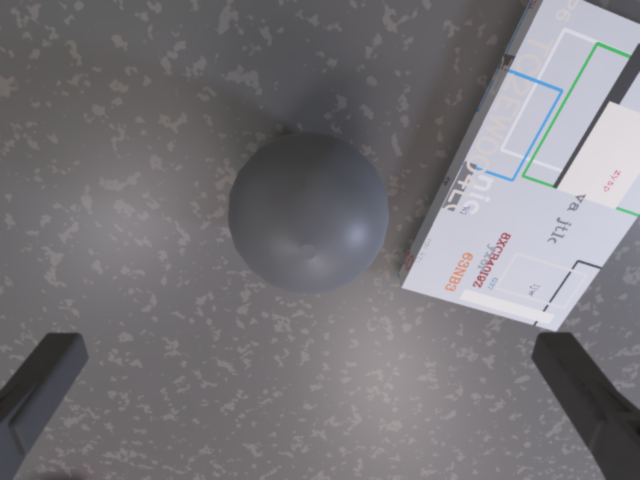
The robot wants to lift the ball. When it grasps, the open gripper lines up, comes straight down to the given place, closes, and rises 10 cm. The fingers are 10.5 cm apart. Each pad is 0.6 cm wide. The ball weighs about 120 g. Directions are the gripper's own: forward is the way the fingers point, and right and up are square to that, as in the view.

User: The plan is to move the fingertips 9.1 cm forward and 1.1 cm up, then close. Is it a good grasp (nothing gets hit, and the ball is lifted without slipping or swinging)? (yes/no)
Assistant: no
